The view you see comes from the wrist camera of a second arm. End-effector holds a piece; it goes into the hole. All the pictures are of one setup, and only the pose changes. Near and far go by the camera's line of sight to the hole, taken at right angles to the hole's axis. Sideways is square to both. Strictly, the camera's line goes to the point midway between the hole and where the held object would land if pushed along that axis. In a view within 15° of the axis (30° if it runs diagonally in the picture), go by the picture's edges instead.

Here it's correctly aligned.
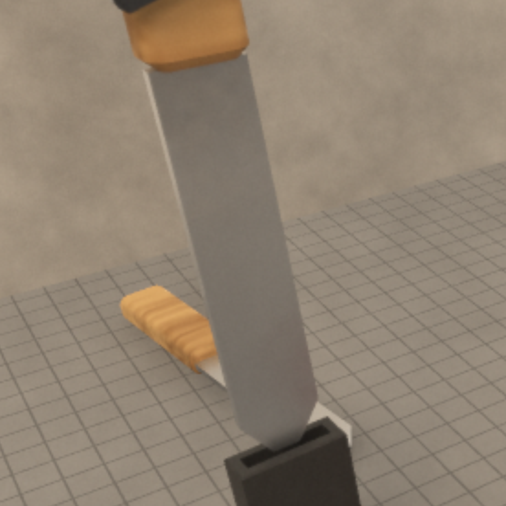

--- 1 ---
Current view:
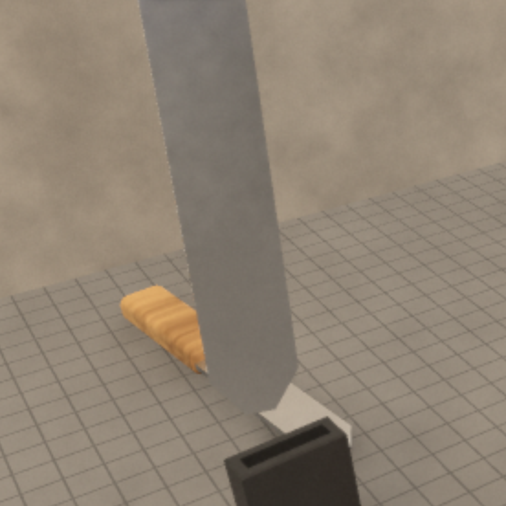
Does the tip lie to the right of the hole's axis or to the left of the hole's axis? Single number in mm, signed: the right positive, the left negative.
-3.0
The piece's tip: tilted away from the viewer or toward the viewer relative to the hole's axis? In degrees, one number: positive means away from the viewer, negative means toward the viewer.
-5
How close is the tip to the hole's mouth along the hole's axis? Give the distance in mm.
9.7 mm

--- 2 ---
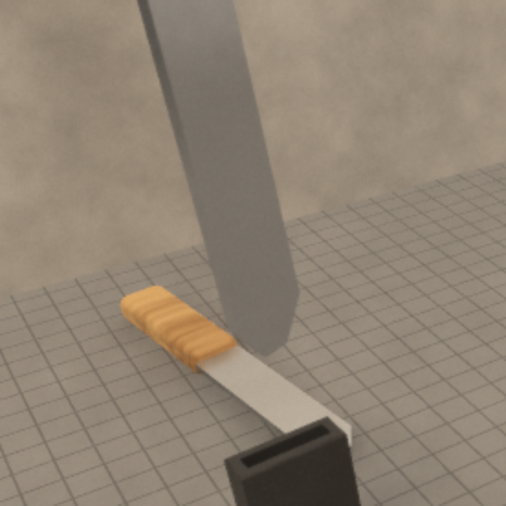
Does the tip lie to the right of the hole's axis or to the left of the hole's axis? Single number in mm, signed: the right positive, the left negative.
1.9
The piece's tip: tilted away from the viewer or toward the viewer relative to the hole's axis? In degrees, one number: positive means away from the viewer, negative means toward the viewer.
1
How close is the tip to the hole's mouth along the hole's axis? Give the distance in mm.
21.7 mm

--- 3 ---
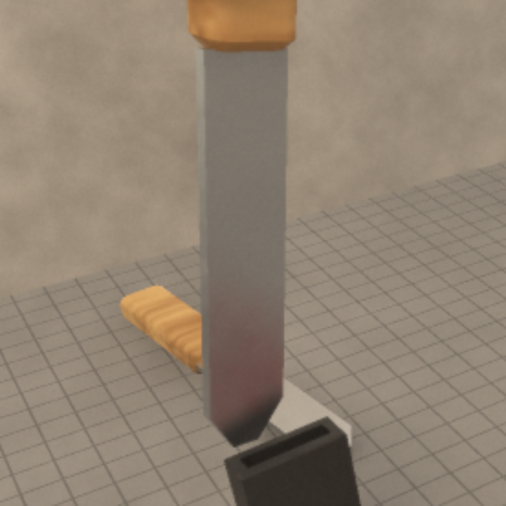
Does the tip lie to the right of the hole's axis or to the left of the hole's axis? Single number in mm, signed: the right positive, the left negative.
-7.1
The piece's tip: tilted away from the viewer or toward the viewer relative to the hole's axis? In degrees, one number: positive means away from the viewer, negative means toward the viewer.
-3
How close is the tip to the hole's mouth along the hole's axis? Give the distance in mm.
1.1 mm

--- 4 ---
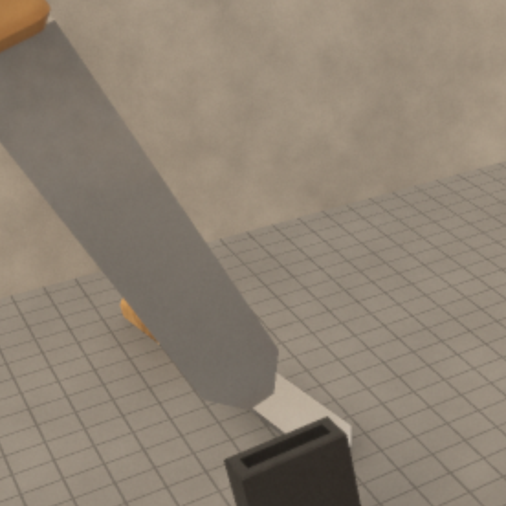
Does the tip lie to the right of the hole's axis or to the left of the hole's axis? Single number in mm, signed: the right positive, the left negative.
-2.5
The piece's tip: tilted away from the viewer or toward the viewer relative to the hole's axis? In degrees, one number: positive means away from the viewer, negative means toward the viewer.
7
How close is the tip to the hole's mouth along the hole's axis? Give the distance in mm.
11.8 mm

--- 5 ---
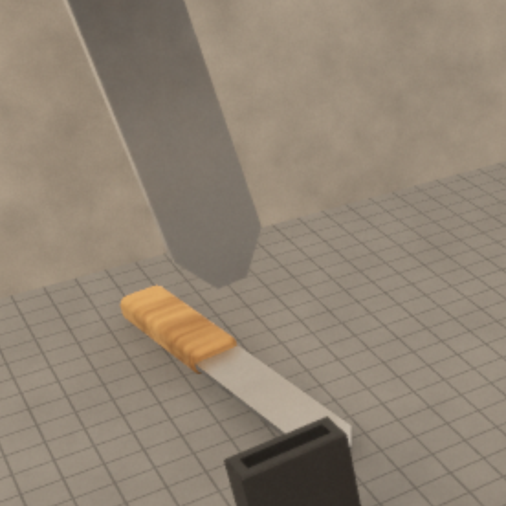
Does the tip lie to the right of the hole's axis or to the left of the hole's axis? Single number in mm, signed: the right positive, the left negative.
-2.6
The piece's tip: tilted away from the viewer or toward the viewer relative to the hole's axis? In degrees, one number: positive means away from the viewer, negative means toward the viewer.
2
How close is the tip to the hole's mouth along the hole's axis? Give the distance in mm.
36.8 mm

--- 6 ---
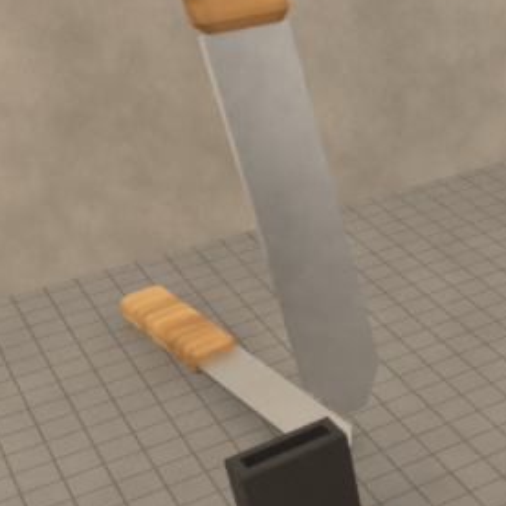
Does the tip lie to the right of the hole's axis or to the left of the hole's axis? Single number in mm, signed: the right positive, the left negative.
13.5
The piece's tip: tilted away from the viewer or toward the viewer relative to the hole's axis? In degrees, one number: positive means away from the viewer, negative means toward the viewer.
-11
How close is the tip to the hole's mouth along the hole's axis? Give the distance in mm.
1.1 mm

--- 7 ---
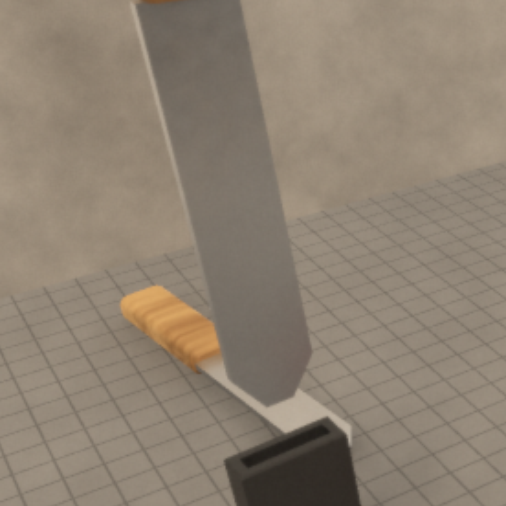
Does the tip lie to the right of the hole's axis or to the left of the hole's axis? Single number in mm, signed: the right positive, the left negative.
0.6
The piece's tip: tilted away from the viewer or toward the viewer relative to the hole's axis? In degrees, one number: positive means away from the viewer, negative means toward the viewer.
0
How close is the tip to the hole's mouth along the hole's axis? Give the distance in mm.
10.2 mm
